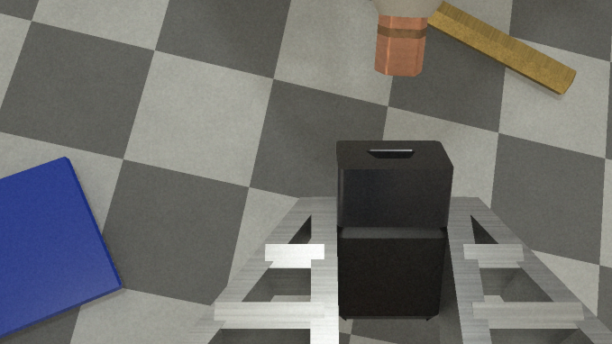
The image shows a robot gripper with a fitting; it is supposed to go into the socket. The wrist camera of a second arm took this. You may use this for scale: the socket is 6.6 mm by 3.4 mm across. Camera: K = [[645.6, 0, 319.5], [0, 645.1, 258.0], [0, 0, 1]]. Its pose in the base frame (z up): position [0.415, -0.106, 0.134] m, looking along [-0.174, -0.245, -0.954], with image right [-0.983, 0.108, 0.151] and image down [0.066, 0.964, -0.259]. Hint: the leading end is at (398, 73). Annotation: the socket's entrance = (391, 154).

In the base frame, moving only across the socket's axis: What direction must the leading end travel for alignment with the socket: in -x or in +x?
+x
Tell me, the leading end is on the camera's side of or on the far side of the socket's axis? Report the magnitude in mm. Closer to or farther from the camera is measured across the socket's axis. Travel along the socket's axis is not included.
far side, 2 mm
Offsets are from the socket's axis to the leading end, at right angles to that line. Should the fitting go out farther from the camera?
No
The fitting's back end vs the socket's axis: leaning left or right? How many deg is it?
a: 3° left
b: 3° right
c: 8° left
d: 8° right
b
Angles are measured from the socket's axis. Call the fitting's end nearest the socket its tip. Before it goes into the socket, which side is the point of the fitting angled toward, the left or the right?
It's angled toward the left.
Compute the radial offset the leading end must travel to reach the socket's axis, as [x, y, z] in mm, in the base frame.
[0.8, 1.0, 1.0]
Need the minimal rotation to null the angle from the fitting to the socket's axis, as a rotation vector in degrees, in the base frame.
[1, 2, 2]
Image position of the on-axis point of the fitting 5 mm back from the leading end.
(402, 33)
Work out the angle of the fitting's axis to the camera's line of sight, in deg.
78°
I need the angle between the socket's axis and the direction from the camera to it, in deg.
71°
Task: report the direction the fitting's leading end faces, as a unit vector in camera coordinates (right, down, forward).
[-0.05, 0.88, 0.47]
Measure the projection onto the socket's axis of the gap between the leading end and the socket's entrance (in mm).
10 mm
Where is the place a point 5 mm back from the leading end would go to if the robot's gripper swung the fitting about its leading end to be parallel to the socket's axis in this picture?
(401, 33)
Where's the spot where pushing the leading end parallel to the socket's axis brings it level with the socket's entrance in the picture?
(394, 150)
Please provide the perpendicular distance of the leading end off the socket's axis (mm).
2 mm
